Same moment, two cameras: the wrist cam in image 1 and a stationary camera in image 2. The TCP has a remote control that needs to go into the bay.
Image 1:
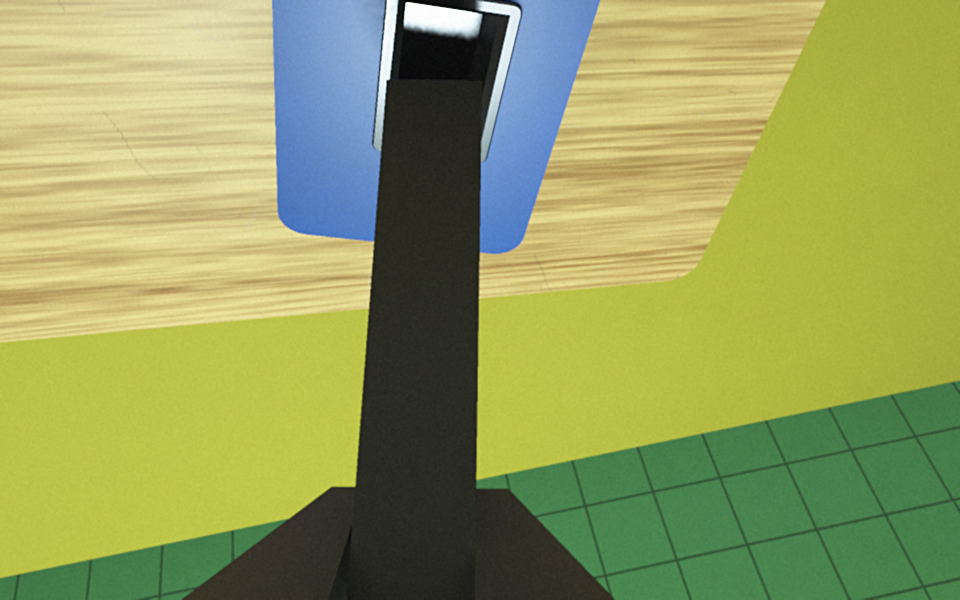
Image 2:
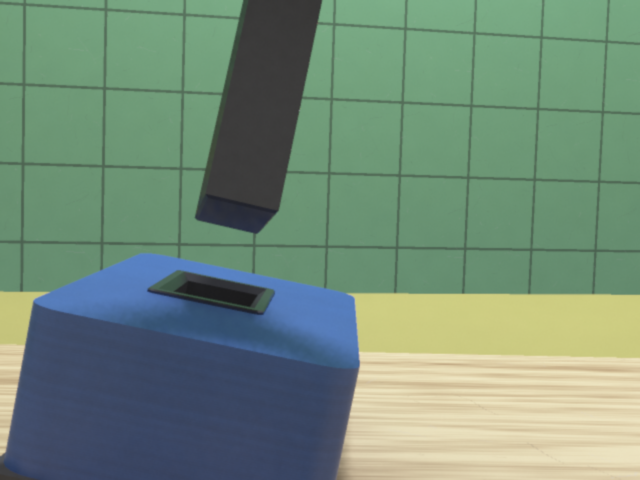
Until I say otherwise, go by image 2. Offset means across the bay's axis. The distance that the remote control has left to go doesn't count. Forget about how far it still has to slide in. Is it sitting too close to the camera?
Yes
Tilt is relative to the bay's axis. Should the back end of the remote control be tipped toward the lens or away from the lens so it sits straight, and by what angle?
Toward the lens, 15°
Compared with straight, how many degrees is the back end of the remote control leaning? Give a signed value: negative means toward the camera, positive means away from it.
+15°
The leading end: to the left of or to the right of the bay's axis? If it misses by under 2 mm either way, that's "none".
none
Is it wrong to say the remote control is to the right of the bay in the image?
No
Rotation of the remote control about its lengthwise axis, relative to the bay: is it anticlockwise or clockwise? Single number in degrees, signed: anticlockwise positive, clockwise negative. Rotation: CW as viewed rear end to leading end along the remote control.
10
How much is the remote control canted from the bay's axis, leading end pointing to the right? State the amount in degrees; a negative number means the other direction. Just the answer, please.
-1
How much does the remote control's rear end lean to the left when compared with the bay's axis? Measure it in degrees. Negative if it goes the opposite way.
-1
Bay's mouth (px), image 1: (441, 84)
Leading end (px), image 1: (438, 130)
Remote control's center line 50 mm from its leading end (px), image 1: (428, 352)
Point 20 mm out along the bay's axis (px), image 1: (441, 141)
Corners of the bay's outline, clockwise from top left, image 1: (406, 7), (499, 21), (471, 149), (390, 139)
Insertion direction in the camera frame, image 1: [-0.03, -0.78, 0.63]
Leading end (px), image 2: (233, 217)
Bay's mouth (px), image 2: (216, 288)
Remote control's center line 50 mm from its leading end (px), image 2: (272, 38)
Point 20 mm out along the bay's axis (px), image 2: (231, 214)
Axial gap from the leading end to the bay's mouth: 19.6 mm
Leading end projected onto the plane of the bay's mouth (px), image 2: (219, 290)
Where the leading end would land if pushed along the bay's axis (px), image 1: (438, 75)
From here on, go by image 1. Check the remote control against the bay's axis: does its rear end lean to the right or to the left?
Left
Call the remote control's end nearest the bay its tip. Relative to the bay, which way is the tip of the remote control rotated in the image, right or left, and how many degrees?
Right, 2 degrees
